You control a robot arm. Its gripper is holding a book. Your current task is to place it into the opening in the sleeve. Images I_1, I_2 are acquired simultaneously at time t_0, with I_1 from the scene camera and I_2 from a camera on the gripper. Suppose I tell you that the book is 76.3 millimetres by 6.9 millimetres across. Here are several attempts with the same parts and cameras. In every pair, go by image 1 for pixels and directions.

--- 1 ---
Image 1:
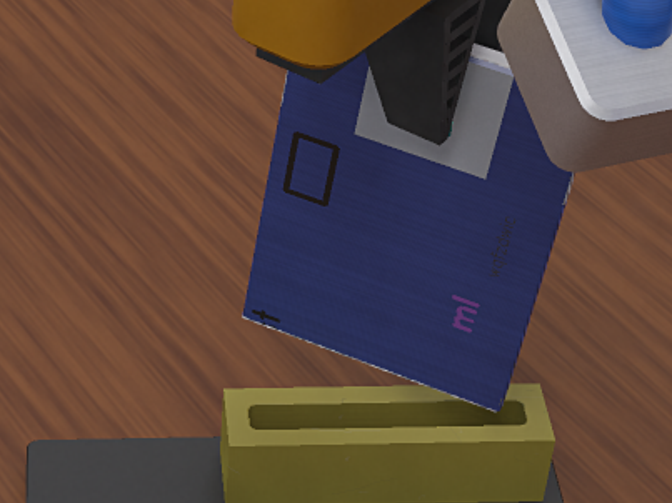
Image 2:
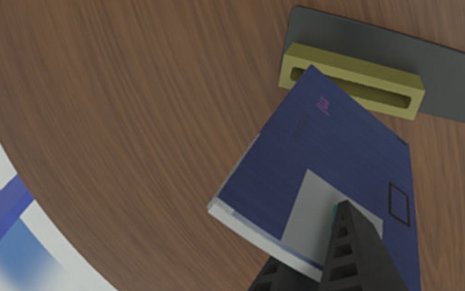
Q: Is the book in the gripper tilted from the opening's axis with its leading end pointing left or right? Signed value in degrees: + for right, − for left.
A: -5

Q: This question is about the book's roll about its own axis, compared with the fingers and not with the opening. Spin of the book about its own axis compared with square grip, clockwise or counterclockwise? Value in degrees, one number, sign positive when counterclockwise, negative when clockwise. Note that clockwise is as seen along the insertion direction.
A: 16

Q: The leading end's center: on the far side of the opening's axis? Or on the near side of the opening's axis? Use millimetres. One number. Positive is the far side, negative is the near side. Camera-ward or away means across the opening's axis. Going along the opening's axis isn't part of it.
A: 0.7

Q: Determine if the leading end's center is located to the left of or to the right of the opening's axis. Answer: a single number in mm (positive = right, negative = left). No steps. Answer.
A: -6.4

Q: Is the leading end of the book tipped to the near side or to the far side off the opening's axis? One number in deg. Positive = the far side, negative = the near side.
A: 1
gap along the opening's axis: 19.8 mm

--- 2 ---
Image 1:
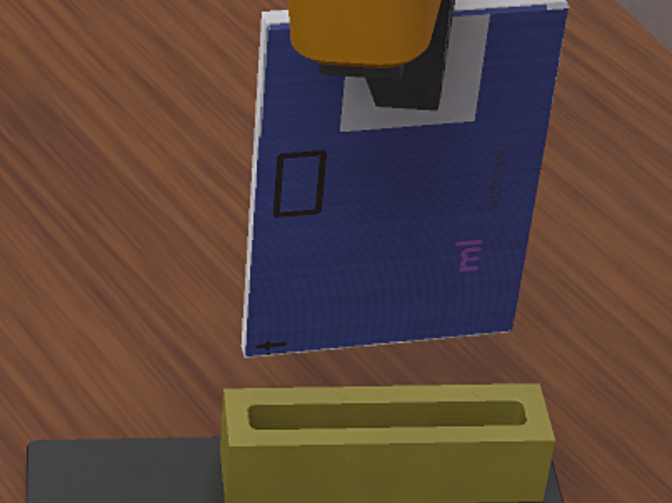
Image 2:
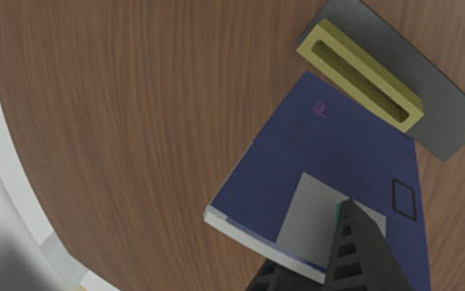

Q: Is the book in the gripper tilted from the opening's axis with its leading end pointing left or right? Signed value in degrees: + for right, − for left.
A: 0

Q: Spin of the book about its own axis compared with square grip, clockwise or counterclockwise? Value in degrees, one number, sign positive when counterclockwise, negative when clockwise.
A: 24

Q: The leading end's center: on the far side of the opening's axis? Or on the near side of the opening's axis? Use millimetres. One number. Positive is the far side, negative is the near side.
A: 3.3

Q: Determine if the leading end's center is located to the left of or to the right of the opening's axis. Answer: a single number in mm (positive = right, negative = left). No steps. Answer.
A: -5.4

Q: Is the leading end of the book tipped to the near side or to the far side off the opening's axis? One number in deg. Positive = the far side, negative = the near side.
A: 0
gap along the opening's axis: 25.4 mm
